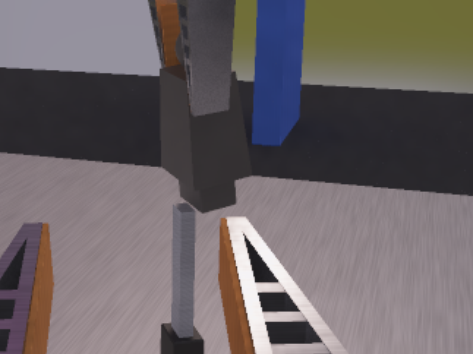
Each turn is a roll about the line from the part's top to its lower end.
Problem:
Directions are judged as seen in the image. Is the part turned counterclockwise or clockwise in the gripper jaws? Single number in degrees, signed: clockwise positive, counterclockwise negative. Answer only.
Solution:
-8
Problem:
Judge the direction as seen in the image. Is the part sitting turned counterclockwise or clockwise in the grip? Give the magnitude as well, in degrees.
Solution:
Counterclockwise, 8°
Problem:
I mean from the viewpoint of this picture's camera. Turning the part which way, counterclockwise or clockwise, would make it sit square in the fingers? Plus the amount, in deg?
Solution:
Clockwise, 8°
